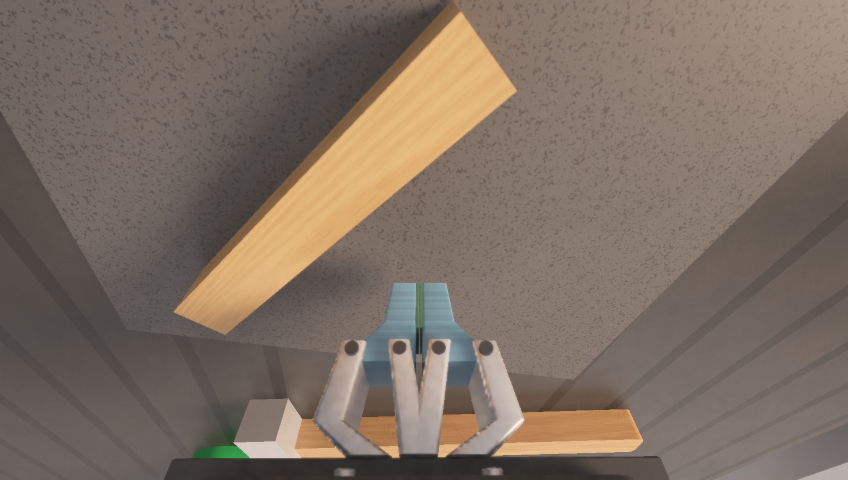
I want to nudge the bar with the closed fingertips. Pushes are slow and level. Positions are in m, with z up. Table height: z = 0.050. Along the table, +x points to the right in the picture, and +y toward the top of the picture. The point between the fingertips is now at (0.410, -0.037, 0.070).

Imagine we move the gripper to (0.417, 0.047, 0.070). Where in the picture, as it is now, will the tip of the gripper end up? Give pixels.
(447, 66)

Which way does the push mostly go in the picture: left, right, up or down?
up

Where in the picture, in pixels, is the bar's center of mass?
(312, 206)

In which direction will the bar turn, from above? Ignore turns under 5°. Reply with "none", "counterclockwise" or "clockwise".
counterclockwise
